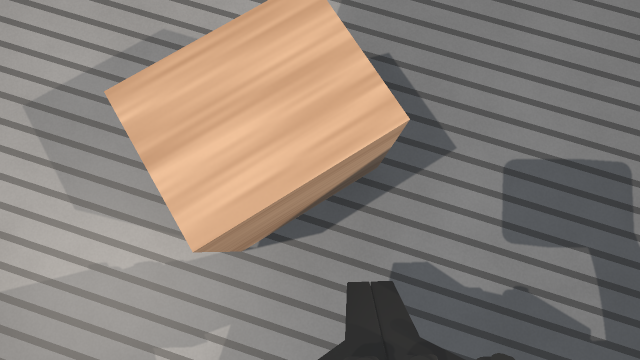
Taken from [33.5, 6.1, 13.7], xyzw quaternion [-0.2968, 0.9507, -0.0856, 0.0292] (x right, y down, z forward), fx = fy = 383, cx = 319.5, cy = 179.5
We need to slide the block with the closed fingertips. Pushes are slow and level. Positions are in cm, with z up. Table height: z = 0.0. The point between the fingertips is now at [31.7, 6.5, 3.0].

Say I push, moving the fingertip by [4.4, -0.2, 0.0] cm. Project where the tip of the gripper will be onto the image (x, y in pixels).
[243, 201]

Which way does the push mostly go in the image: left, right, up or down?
left

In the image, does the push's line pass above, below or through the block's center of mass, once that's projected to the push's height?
Below it

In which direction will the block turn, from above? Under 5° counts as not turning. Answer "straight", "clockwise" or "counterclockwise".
clockwise
